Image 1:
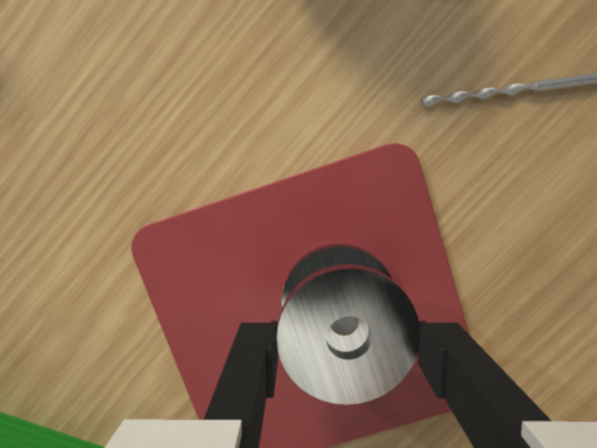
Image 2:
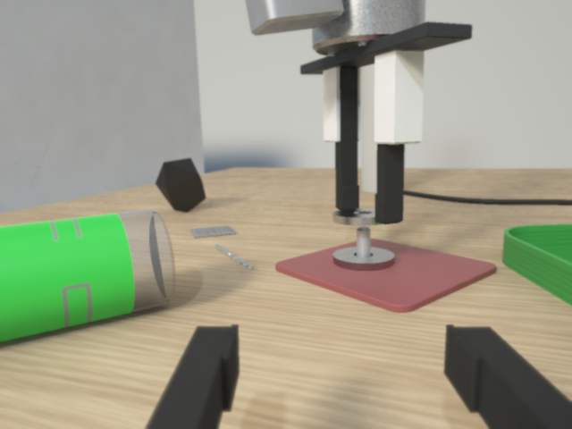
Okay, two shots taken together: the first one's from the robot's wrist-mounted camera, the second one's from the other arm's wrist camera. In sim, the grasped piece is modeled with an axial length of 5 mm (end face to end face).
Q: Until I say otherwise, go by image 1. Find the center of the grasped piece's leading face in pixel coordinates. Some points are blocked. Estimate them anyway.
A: x=346, y=330

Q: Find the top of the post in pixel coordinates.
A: x=344, y=323

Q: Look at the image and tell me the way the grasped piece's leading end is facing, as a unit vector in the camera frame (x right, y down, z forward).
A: [-0.02, -0.15, 0.99]

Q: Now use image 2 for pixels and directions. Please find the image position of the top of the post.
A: x=363, y=227

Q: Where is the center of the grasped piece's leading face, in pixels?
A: x=363, y=220

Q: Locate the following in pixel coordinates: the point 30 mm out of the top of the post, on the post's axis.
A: x=363, y=176

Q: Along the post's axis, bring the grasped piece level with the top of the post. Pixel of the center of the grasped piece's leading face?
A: x=363, y=227

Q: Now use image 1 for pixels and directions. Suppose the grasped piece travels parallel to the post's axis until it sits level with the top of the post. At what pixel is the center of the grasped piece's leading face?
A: x=344, y=324

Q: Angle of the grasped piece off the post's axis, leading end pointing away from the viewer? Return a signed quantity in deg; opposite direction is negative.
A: -1

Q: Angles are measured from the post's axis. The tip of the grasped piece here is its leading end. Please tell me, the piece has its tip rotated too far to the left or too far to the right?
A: Too far to the left.
